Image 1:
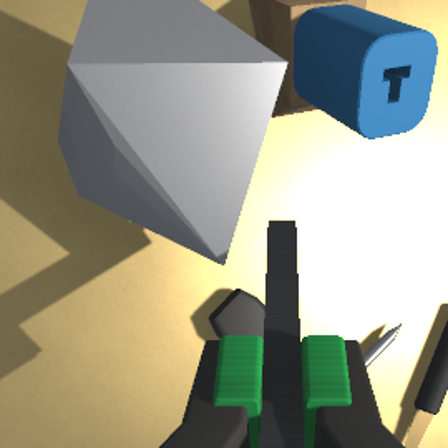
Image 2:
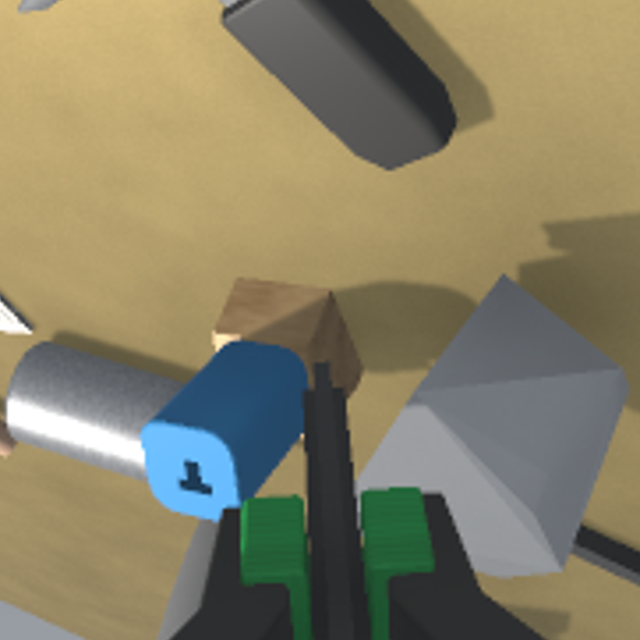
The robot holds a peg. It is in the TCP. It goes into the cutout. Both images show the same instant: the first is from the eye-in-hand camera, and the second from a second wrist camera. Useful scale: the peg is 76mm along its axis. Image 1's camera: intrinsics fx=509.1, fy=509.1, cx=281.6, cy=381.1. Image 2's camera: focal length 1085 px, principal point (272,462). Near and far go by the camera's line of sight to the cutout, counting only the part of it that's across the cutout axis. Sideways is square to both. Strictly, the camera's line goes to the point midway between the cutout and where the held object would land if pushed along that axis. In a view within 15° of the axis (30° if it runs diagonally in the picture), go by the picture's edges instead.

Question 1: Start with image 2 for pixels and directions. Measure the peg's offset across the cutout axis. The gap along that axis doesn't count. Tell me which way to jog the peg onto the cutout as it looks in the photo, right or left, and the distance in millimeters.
Left, 6.8 millimeters
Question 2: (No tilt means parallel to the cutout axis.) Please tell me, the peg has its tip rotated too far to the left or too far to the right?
Too far to the left.
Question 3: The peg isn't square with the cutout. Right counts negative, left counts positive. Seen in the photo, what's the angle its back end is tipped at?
-19°
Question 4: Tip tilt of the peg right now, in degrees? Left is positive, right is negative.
+19°
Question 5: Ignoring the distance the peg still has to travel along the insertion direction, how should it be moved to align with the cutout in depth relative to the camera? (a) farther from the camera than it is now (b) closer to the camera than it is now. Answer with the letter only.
a
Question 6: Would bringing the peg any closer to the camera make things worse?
Yes
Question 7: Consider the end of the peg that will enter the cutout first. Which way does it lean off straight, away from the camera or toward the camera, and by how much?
Away from the camera, 18°
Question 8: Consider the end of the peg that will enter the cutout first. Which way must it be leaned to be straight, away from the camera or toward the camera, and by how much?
Toward the camera, 18°
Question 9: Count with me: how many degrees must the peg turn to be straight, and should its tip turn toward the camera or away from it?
18 degrees, toward the camera.
